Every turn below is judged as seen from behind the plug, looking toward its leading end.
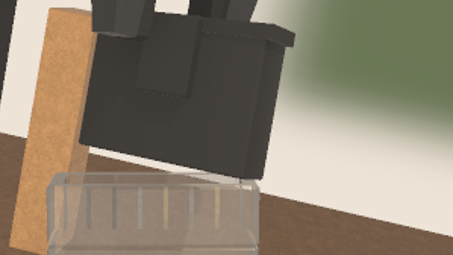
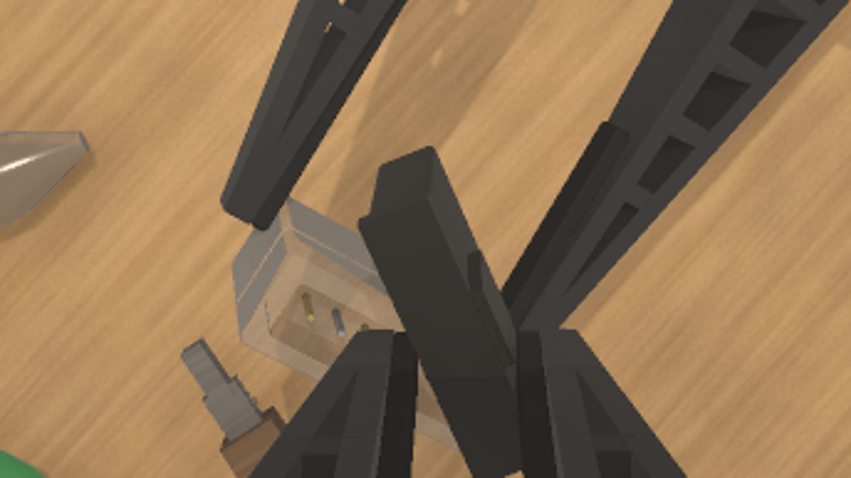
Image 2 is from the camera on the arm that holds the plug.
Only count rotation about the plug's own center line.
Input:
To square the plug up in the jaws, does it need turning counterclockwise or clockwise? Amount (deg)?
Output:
Clockwise, 23 degrees
